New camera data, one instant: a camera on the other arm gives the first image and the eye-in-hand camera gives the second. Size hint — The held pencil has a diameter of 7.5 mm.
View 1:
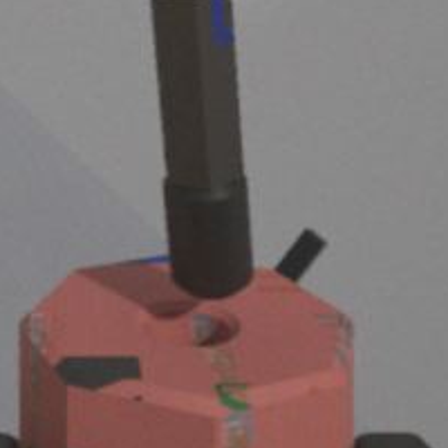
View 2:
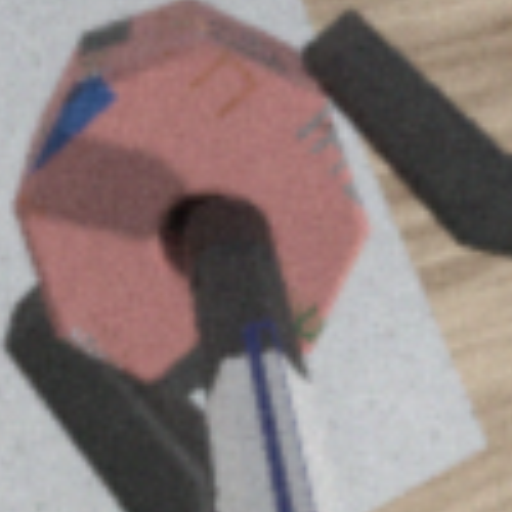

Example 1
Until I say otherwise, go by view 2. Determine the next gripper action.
Swing the held pencil's rear end 10.9° toward the top of the picture, pivoting on its leading end. Shift the held pencil 1.7 mm to the left and 1.4 mm toward the bottom of the picture. Then slide it straight in.
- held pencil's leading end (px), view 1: (212, 282)
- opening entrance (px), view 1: (187, 322)
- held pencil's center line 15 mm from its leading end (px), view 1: (200, 126)
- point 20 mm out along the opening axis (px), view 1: (188, 102)
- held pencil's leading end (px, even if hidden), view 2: (227, 232)
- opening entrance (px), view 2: (205, 239)
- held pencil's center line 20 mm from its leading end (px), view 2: (248, 345)
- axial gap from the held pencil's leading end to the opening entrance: 3.7 mm
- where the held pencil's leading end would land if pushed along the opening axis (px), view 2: (225, 222)
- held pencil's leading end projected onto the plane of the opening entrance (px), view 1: (212, 322)
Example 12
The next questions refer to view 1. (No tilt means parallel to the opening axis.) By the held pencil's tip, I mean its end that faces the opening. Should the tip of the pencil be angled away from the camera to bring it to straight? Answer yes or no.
no
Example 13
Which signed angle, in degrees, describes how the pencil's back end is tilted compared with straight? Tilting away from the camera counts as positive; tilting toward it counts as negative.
-10.1°
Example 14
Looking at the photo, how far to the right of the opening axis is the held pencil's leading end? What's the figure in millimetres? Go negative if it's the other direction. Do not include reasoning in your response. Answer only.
2.2
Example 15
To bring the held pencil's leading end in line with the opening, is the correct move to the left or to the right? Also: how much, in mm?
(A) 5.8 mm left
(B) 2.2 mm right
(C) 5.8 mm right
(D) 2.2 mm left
D
